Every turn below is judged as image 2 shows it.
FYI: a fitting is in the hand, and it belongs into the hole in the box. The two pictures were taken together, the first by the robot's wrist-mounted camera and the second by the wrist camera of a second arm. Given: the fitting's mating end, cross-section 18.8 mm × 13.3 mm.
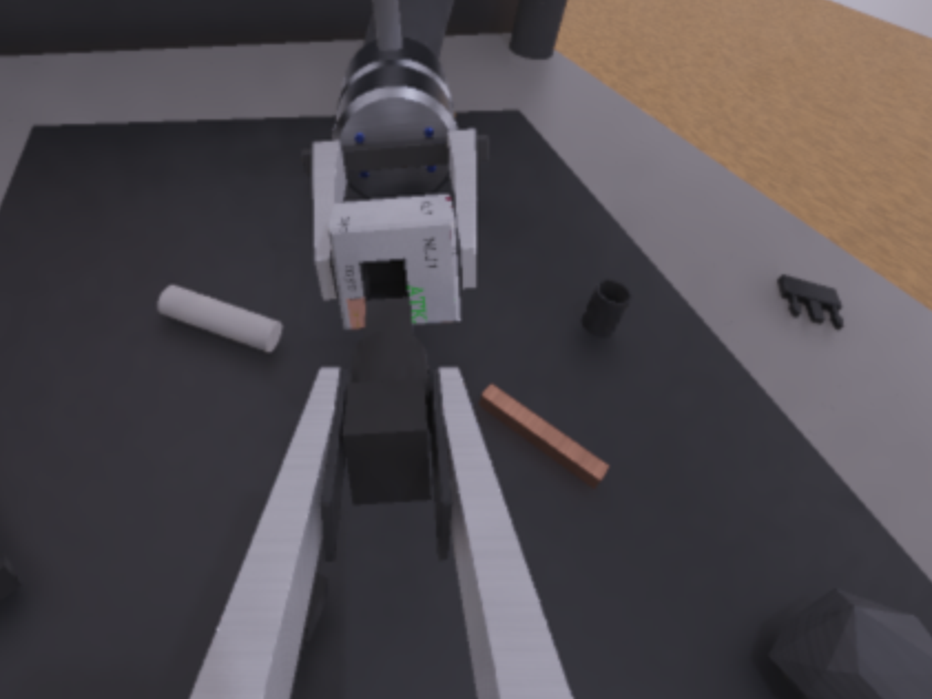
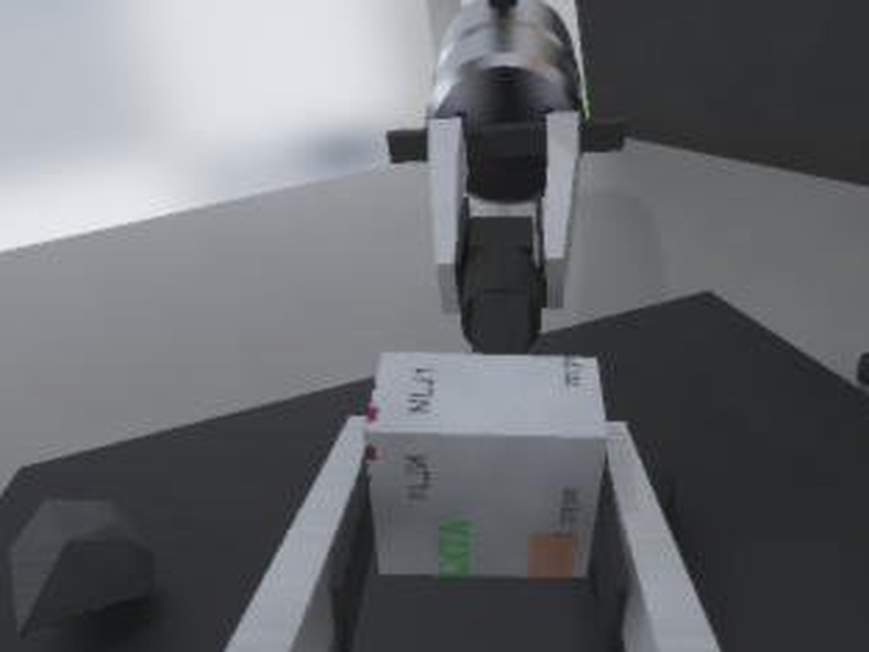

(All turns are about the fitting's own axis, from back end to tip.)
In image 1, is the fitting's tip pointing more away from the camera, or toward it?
away
